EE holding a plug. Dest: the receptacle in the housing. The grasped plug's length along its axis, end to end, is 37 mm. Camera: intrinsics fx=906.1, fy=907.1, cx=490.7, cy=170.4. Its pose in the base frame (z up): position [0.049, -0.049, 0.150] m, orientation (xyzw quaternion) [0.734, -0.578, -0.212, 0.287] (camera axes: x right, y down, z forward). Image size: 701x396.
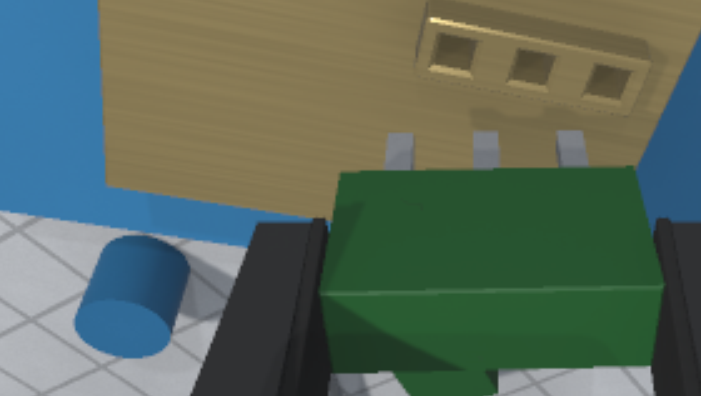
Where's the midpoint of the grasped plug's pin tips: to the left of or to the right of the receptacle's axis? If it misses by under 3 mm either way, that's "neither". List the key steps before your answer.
Leading end at (485, 141), receptacle at (533, 70)
Gap along the axis ≈ 11.8 mm
Pushed straight in, it lands at (484, 92)
Its miss has a component of 50.4 px to the left
Scale that way ≈ 6.59 px/mm
Offset = 50.4 / 6.59 = 7.6 mm
=> left
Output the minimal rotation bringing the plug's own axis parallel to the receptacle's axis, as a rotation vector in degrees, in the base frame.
[1, -5, 0]
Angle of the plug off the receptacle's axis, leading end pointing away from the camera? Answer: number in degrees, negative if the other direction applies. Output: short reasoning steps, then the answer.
If it were straight, the plug would be seen about 40° from end-on
It's seen about 35° from end-on
Its tail end leans 40 - 35 = 5° nearer to the camera, so its leading end points further from the camera
=> 5
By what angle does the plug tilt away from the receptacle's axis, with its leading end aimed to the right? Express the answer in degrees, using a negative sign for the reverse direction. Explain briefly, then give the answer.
Leading end at (485, 141)
30 mm back along its center line: (491, 289)
If it were straight, that would be at (489, 304)
The difference has a component of 3.0 px to the right
At about 8.48 px/mm, that's 3.0 / 8.48 = 0.4 mm
Its tail end leans asin(0.4 / 30) = 1° that way, so its leading end points to the left
=> -1
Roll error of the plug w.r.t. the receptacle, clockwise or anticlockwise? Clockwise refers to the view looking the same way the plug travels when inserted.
anticlockwise
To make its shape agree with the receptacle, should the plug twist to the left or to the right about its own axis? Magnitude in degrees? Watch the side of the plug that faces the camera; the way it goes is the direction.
14° right
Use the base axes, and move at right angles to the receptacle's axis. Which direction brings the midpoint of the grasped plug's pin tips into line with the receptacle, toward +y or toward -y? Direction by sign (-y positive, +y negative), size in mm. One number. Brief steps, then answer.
Move to the right ≈ 7.7 mm, along [0.30, -0.95, 0.00]
Move further from the camera ≈ -3.5 mm, along [-0.95, -0.30, 0.00]
y: 7.7 × -0.95 + -3.5 × -0.3 = -6.3 mm
=> 6.3
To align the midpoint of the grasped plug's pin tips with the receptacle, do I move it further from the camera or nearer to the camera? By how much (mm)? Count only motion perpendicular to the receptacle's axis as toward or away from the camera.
3.5 mm nearer
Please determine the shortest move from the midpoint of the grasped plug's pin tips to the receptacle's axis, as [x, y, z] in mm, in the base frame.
[5.6, -6.3, 0.0]
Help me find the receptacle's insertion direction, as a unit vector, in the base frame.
[0.00, 0.00, -1.00]
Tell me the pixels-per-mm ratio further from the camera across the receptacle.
5.4
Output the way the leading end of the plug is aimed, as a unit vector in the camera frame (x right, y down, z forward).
[-0.03, -0.60, 0.80]
